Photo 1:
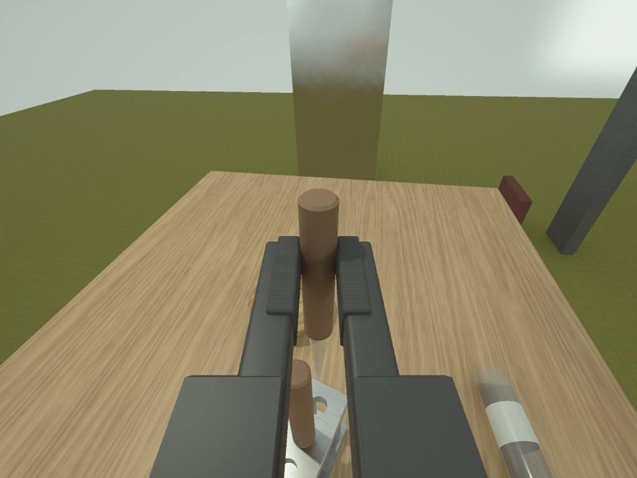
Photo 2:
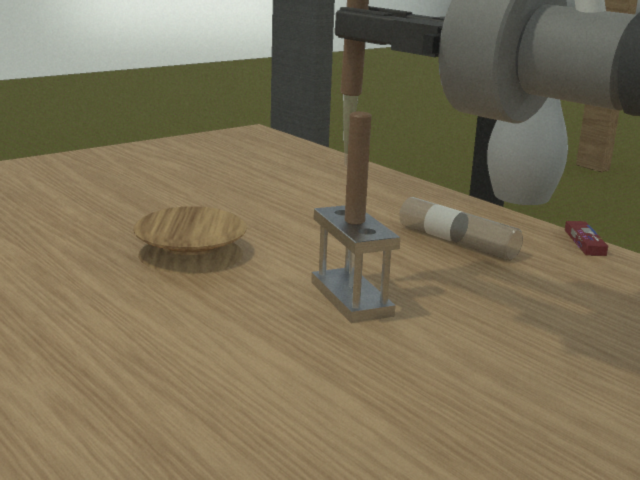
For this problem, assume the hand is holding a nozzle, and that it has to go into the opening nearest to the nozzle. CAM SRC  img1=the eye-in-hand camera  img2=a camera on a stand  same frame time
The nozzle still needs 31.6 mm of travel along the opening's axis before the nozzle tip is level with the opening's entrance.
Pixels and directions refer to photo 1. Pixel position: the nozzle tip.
[318, 378]
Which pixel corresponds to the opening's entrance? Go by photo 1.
[318, 405]
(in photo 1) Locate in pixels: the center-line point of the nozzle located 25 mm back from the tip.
[318, 353]
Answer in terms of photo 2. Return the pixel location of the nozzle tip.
[345, 165]
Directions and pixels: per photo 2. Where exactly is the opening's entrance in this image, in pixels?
[343, 212]
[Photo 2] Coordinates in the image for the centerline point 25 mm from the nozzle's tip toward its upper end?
[348, 126]
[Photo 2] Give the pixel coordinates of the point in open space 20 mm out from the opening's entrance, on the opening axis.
[344, 183]
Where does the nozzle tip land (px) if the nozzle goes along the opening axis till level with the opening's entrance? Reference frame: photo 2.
[343, 212]
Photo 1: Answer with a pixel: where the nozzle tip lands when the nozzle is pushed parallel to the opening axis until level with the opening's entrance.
[319, 404]
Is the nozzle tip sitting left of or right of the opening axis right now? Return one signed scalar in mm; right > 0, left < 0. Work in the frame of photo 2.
0.1
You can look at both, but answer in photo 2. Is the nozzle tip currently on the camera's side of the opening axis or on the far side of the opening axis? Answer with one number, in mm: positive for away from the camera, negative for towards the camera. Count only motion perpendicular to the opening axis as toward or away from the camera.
0.8
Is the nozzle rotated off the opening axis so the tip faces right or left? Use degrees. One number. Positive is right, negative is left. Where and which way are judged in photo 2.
-1.5
